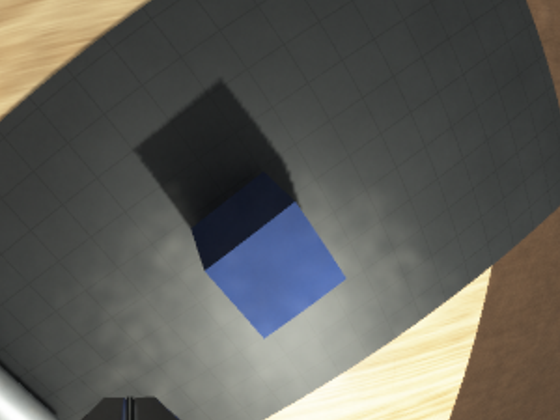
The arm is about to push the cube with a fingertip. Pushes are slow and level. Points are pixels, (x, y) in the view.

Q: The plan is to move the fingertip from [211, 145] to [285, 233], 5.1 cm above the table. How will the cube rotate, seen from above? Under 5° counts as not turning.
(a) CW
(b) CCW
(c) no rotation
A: a
